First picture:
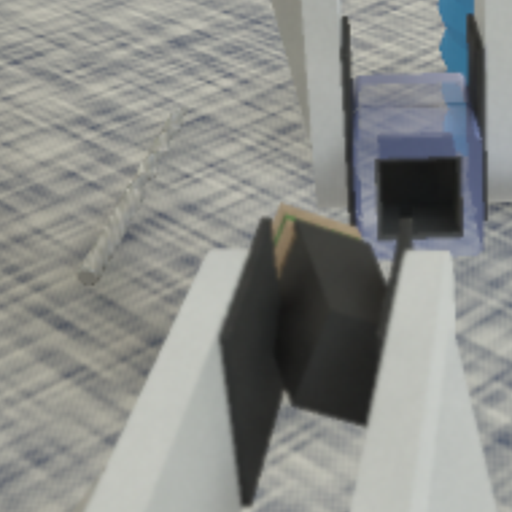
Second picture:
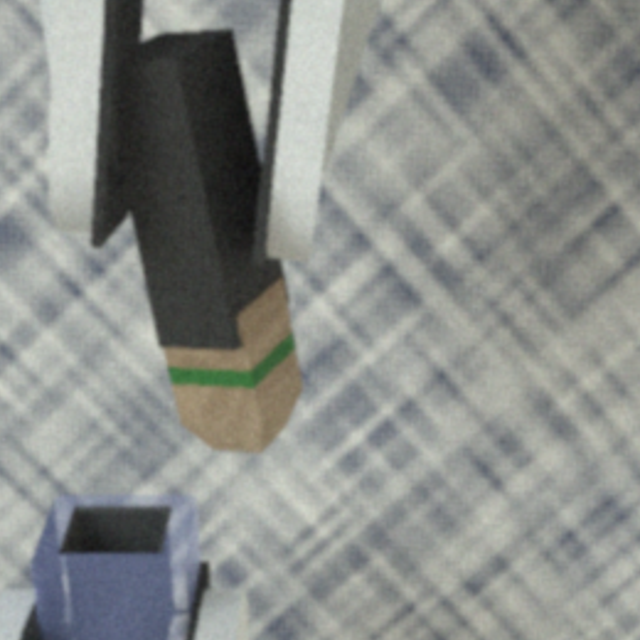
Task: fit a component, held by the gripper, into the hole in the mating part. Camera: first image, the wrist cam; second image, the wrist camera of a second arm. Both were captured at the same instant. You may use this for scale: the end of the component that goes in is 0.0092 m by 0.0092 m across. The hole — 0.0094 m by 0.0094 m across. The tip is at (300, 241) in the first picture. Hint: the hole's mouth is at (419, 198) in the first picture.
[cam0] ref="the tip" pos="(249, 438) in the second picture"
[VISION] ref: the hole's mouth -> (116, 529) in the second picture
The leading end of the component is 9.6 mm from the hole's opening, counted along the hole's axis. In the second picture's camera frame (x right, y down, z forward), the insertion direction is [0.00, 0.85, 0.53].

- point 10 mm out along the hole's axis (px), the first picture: (422, 226)
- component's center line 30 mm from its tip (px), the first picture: (337, 337)
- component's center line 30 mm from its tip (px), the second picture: (186, 140)
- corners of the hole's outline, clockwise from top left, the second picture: (78, 507), (167, 507), (157, 551), (63, 551)
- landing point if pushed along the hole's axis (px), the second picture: (253, 522)
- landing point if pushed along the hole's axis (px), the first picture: (303, 214)
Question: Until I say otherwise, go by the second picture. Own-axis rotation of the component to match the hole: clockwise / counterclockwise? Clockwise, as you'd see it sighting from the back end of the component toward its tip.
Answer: counterclockwise
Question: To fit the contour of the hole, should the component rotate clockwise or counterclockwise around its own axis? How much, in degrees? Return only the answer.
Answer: counterclockwise, 24 deg
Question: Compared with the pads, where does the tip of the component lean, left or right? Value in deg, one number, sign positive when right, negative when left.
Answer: 16
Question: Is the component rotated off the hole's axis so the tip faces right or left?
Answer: right
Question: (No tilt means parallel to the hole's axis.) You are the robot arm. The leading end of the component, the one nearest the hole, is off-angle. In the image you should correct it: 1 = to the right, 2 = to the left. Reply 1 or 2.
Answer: 2
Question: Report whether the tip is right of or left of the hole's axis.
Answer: right
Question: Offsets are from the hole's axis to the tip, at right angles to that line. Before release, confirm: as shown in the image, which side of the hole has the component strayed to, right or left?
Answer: Right
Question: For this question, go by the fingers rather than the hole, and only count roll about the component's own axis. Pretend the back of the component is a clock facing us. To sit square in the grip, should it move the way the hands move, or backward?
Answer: It should move backward, 24°.
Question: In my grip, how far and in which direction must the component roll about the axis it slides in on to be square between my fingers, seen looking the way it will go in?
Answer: 24° counterclockwise
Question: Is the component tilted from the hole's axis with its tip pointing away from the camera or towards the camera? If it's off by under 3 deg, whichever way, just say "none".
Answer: none
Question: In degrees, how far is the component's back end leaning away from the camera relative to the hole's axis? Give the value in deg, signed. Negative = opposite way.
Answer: 0
